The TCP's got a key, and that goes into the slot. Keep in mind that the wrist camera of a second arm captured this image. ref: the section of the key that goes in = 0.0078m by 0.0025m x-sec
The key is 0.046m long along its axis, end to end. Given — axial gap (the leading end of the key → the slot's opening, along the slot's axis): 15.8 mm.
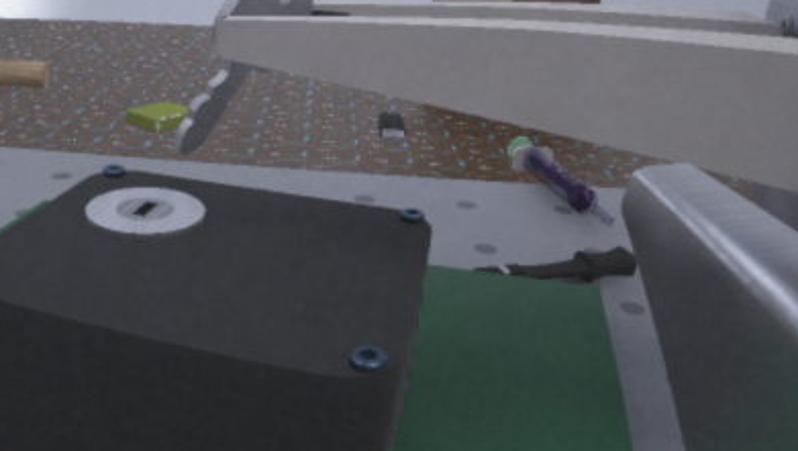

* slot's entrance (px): (145, 208)
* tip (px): (179, 150)
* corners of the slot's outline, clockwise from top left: (131, 214), (146, 201), (159, 203), (143, 216)
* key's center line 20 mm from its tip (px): (227, 75)
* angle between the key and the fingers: 64°
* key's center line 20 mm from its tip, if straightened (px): (180, 62)
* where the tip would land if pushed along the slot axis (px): (178, 216)
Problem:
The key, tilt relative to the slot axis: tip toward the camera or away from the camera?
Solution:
toward
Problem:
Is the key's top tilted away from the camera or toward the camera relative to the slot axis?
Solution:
away
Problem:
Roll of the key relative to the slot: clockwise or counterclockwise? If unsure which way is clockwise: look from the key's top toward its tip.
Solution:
clockwise
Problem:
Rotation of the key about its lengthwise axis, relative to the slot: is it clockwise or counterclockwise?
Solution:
clockwise
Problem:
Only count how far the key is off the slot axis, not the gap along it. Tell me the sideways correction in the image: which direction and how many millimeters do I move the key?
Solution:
Left, 7.7 mm
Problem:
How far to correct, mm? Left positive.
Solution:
7.7 mm
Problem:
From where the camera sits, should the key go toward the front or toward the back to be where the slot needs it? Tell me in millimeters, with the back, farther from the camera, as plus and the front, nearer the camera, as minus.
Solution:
+4.2 mm
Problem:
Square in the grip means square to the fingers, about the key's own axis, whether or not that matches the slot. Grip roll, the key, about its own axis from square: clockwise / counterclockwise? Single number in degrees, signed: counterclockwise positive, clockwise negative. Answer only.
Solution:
-34
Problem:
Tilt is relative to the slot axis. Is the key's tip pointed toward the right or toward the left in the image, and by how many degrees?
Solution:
Toward the left, 32°
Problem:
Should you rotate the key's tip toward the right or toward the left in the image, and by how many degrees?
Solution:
Toward the right, 32°
